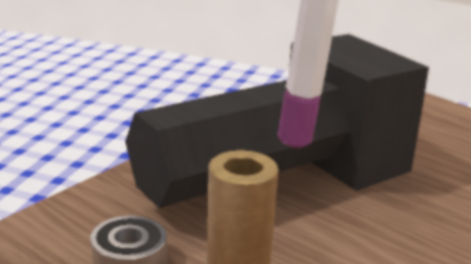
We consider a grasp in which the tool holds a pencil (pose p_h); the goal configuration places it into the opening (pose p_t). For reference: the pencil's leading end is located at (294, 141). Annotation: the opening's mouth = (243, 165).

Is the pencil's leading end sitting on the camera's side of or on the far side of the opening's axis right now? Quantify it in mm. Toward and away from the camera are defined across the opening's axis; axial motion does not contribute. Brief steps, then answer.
Bottom at (294, 141), opening at (243, 165)
Gap along the axis ≈ 5.0 mm
Pushed straight in, it lands at (292, 162)
Its miss has a component of 6.4 px away from the camera
Scale that way ≈ 2.2 px/mm
Offset = 6.4 / 2.2 = 2.9 mm
Answer: far side, 2.9 mm
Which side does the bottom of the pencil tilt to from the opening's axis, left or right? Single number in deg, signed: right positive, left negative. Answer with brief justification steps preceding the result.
Bottom at (294, 141)
20 mm back along its center line: (310, 52)
If it were straight, that would be at (302, 50)
The difference has a component of 8.0 px right
At about 5.09 px/mm, that's 8.0 / 5.09 = 1.6 mm
Its top leans asin(1.6 / 20) = 5° that way, so its bottom points left
Answer: -5
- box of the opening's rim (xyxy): [224, 156, 263, 174]
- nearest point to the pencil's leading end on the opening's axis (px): (244, 144)
